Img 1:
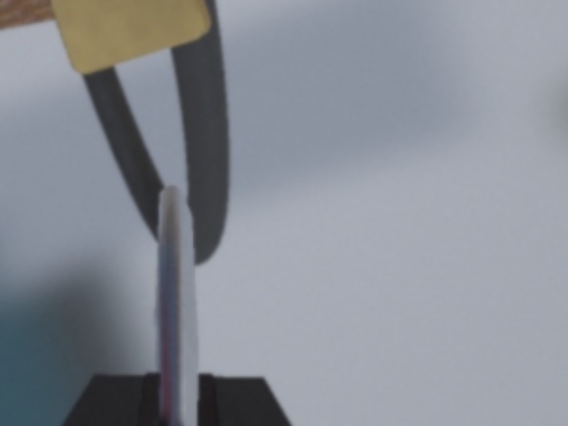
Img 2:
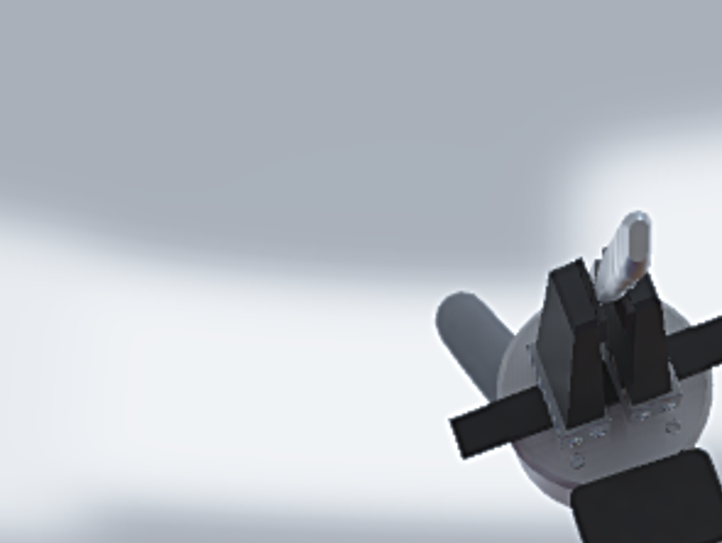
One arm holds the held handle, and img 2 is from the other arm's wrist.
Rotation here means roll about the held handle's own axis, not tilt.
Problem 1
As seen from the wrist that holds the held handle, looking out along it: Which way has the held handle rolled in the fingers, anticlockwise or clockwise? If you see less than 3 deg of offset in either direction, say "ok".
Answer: anticlockwise
